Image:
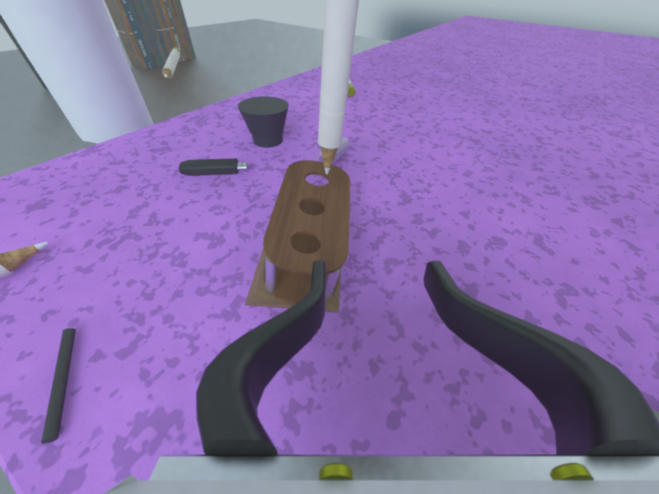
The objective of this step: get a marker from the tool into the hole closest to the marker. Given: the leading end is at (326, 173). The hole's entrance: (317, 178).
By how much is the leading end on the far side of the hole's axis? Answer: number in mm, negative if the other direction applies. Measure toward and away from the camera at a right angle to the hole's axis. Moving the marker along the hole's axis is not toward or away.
-1

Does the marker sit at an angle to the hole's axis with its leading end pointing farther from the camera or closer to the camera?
farther

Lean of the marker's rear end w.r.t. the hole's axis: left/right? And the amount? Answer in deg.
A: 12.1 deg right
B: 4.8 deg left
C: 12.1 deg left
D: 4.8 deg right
B

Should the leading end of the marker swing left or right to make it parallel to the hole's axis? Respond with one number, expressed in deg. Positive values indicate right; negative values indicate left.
-4.8

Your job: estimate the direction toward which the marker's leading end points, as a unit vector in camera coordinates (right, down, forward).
[-0.08, 0.64, 0.76]

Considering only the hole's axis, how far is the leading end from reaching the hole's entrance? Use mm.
5 mm

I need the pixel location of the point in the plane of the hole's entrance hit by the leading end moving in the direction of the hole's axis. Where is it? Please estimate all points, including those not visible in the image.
(325, 181)

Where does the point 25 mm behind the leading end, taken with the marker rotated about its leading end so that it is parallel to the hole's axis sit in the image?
(335, 129)

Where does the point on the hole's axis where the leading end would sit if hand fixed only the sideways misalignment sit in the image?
(318, 170)
